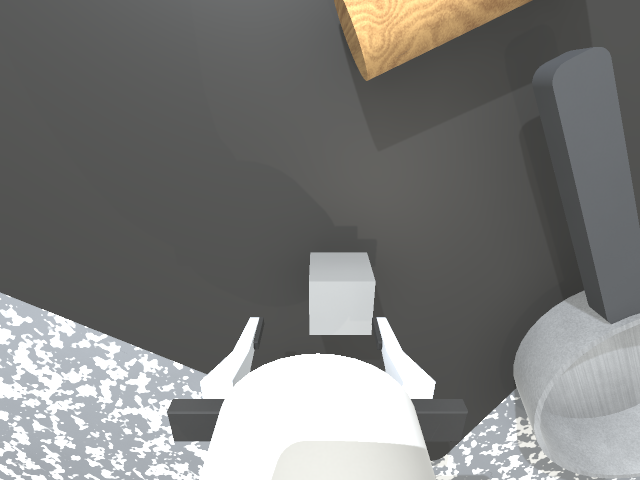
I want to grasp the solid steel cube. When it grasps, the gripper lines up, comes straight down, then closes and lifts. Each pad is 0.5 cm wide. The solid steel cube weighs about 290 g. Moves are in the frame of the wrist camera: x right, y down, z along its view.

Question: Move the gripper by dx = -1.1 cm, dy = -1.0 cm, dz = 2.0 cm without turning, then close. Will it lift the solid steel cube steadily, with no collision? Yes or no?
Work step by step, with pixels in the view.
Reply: Open fingertips: (250, 295) and (347, 295)
Their height above the table: 1.7 cm
Way in: a finger hits the solid steel cube at (350, 308).
Answer: No
